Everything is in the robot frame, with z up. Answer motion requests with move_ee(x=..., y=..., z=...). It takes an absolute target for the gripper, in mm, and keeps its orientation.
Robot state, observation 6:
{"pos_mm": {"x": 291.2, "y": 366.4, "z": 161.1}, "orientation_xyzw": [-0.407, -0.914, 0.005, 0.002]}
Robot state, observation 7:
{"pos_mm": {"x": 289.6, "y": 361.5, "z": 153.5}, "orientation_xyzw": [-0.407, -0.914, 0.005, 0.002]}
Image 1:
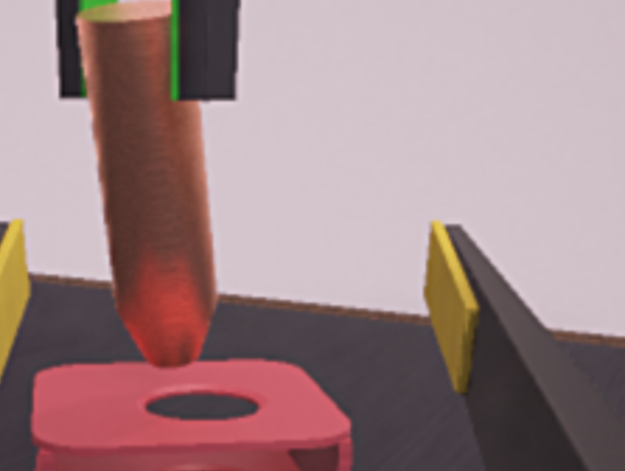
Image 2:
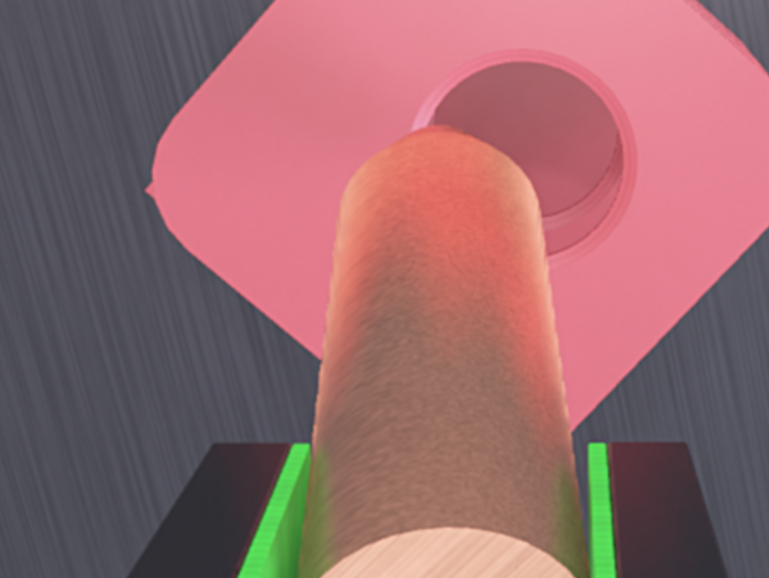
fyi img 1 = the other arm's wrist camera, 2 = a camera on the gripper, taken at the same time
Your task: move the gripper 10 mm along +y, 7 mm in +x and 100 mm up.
move_ee(x=296.6, y=371.5, z=253.5)

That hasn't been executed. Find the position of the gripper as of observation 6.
{"x": 291.2, "y": 366.4, "z": 161.1}
